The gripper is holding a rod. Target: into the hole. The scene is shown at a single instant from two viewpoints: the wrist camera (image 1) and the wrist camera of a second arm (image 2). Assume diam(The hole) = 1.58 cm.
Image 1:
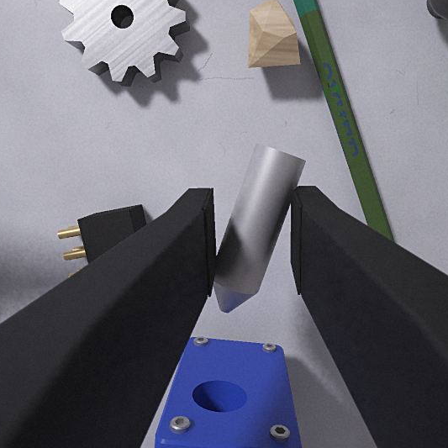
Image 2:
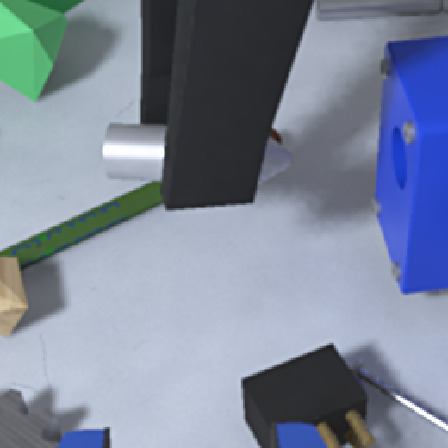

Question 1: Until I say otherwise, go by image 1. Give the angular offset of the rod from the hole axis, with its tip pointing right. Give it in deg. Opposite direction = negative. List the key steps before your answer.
Tip at [224, 310]
30 mm back along its center line: [262, 205]
If it were straight, that would be at [236, 199]
The difference has a component of 26.2 px right
At about 3.87 px/mm, that's 26.2 / 3.87 = 6.8 mm
Its tail end leans asin(6.8 / 30) = 13° that way, so its tip points left
Final answer: -13
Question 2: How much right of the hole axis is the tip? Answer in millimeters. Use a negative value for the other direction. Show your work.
Tip at [224, 310], hole at [219, 395]
Gap along the axis ≈ 27.0 mm
Pushed straight in, it lands at [214, 404]
Its miss has a component of 4.2 px left
Scale that way ≈ 3.57 px/mm
Offset = 4.2 / 3.57 = 1.2 mm
Final answer: -1.2
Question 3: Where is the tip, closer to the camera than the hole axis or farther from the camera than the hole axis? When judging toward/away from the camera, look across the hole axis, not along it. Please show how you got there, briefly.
Image 1: tip at [224, 310], hole at [219, 395]
Image 2: tip at [291, 158], hole at [399, 157]
Let g be the gap along the axis, d the offset away from image 1's camera, and s the offset to the right in image 1
s ≈ -1.2 mm
In image 1 it looks 20.6 mm out along the axis: 0.85 g + 0.52 d = 20.6
In image 2 it looks -2.8 mm across the axis (down is positive): 0.75 d - 0.66 s = -2.8
Solving: g = 27.2 mm, d = -4.8 mm
Final answer: closer
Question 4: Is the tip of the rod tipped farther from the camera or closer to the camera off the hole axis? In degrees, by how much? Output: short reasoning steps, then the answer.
If it were straight, the rod would be seen about 69° from end-on
It's seen about 69° from end-on
Its tail end leans 69 - 69 = 0°
Final answer: 0°
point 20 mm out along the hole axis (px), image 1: [227, 328]
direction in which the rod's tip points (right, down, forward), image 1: [-0.33, 0.94, 0.12]
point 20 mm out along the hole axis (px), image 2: [319, 167]
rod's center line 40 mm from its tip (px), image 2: [128, 152]
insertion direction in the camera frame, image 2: [0.99, -0.13, 0.09]
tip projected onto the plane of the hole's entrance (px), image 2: [401, 146]
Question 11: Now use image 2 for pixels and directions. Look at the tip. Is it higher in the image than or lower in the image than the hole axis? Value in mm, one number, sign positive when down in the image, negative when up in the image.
-2.8
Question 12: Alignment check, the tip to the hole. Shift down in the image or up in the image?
down
